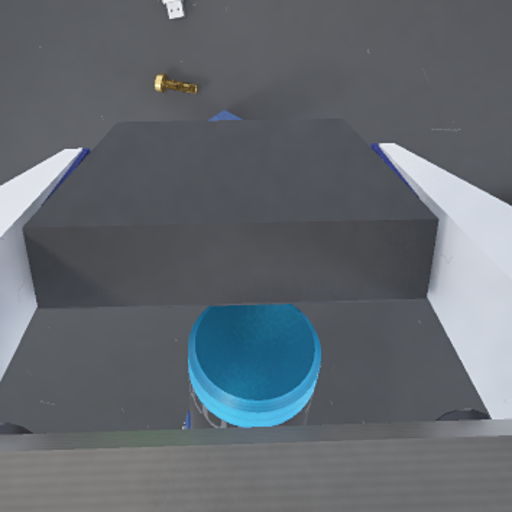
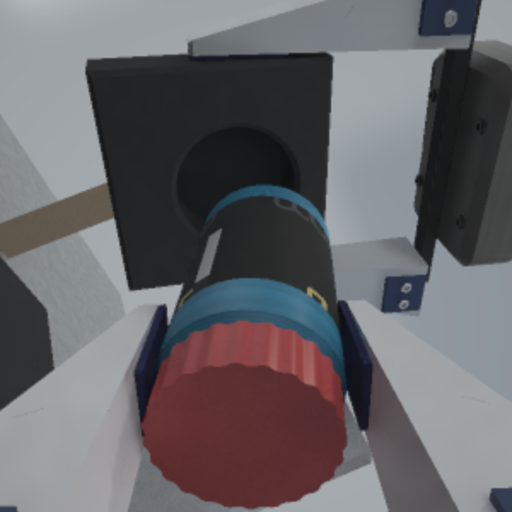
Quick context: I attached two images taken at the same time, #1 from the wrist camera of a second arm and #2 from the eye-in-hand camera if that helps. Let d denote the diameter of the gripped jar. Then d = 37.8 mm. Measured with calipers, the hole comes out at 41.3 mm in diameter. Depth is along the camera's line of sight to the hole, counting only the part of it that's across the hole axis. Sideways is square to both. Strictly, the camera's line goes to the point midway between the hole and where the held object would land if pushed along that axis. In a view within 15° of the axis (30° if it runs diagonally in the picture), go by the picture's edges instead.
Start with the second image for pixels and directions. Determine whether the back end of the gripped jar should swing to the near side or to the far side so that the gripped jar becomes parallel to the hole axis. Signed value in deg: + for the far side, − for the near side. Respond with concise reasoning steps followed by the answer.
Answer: Leading end at x=265, y=244
50 mm back along its center line: x=255, y=343
If it were straight, that would be at x=315, y=347
The difference has a component of 23.7 px to the near side
At about 3.39 px/mm, that's 23.7 / 3.39 = 7.0 mm
Its back end leans asin(7.0 / 50) = 8° that way, so its leading end points to the far side
So: 8
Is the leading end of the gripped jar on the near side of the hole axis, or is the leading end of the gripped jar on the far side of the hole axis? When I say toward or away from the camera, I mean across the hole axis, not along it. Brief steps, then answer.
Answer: The second image: leading end at x=265, y=244, hole at x=237, y=190
The first image: leading end at x=255, y=340, hole at x=240, y=230
Let g be the gap along the axis, d the offset away from the second image's camera, and s the offset to the right in the second image
s ≈ 0.6 mm
In the second image it looks 17.7 mm out along the axis: 0.41 g + 0.91 d = 17.7
In the first image it looks 30.7 mm out along the axis: 0.88 g + 0.16 d + 0.44 s = 30.7
Solving: g = 33.8 mm, d = 4.2 mm
So: Far side
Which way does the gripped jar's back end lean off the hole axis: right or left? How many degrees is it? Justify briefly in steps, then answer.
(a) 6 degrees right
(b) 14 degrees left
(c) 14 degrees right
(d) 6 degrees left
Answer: Leading end at x=265, y=244
50 mm back along its center line: x=255, y=343
If it were straight, that would be at x=315, y=347
The difference has a component of 52.3 px left
At about 4.48 px/mm, that's 52.3 / 4.48 = 11.7 mm
Its back end leans asin(11.7 / 50) = 14° that way, so its leading end points right
So: b
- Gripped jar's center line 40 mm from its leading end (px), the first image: x=247, y=412
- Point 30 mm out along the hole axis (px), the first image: x=241, y=325
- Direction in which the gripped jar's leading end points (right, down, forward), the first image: [0.04, -0.81, -0.58]
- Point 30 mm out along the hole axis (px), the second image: x=256, y=228
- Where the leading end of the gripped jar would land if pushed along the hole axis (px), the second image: x=244, y=199
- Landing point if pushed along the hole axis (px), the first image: x=255, y=234
